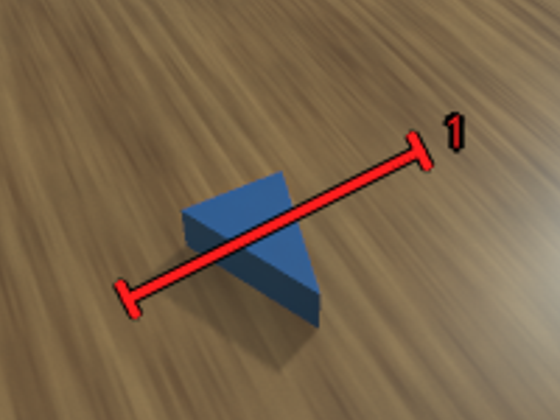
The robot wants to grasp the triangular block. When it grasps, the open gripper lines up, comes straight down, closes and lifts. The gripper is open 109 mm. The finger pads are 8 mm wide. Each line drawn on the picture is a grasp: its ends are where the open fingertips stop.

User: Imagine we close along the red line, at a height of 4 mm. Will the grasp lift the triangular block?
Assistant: Yes
